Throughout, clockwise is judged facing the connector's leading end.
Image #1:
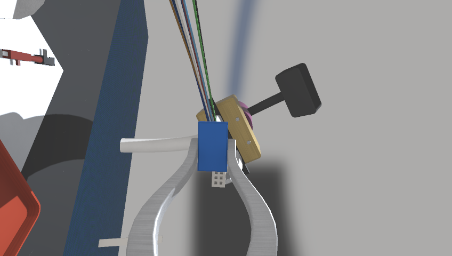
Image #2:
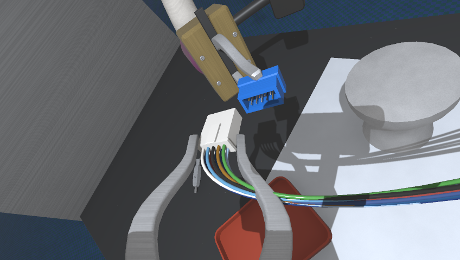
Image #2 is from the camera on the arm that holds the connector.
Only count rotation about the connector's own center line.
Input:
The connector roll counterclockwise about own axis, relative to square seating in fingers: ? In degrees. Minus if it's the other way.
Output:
-29.0
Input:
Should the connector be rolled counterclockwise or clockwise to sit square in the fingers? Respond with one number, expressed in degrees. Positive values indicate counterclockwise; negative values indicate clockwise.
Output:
29.0
